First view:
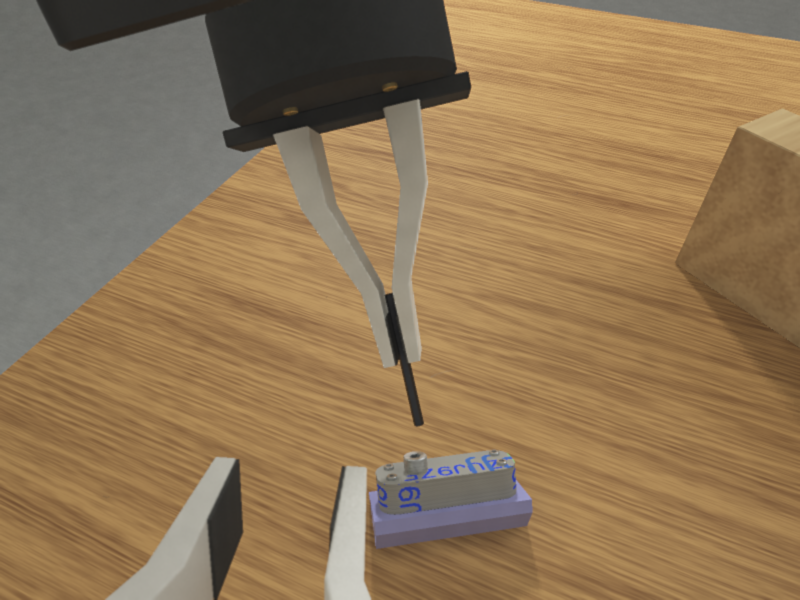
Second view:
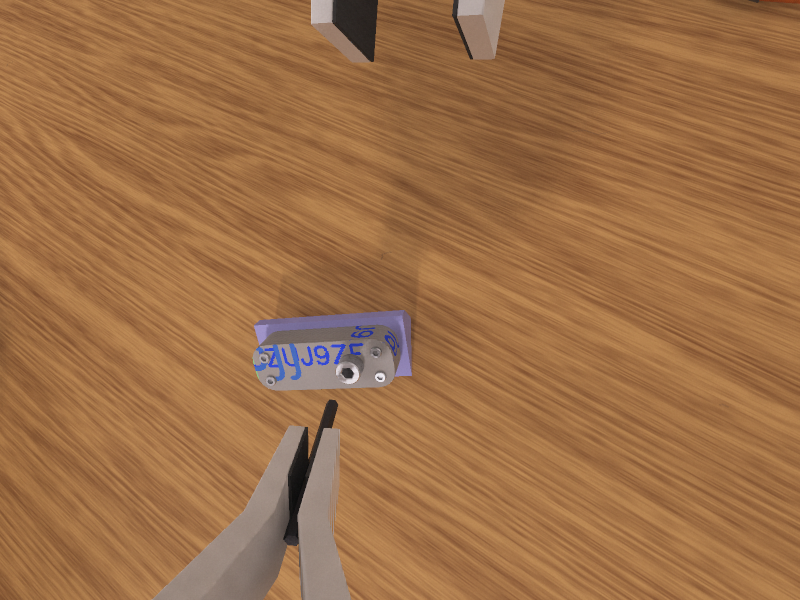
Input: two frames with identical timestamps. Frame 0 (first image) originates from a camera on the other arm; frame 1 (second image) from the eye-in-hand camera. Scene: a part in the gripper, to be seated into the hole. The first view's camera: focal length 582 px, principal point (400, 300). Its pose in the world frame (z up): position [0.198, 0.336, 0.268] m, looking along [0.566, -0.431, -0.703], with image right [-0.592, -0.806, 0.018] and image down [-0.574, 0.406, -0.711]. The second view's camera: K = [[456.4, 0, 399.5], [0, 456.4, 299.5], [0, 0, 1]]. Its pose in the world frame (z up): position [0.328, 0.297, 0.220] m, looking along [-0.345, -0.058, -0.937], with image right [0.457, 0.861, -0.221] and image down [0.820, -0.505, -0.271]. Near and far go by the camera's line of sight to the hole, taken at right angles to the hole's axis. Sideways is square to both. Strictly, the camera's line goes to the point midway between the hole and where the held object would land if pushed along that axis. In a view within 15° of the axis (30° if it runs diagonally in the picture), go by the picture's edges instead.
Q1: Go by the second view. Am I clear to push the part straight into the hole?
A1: Not yet. Swing the part's rear end 6.3 degrees left and 4.6 degrees away from the camera, pivoting on its tip. Twist it 11.6 degrees counterclockwise, as seen from its rear end. Shift the part 6 mm towards the camera. Then slide it straight in.
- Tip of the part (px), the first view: (419, 425)
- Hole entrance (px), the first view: (414, 455)
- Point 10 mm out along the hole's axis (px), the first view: (412, 430)
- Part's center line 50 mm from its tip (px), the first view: (391, 300)
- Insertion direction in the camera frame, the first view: [0.08, 0.99, 0.12]
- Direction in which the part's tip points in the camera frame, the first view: [0.22, 0.97, 0.14]
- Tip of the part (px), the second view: (332, 403)
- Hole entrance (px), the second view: (347, 373)
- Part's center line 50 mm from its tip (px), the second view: (294, 530)
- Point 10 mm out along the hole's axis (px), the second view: (338, 390)
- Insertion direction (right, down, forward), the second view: [0.17, -0.38, 0.91]
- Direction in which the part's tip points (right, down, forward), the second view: [0.03, -0.36, 0.93]
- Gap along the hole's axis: 10 mm
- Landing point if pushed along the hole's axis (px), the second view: (340, 387)
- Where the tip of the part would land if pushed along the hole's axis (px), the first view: (421, 449)
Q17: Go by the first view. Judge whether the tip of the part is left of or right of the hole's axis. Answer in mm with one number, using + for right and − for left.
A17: +3
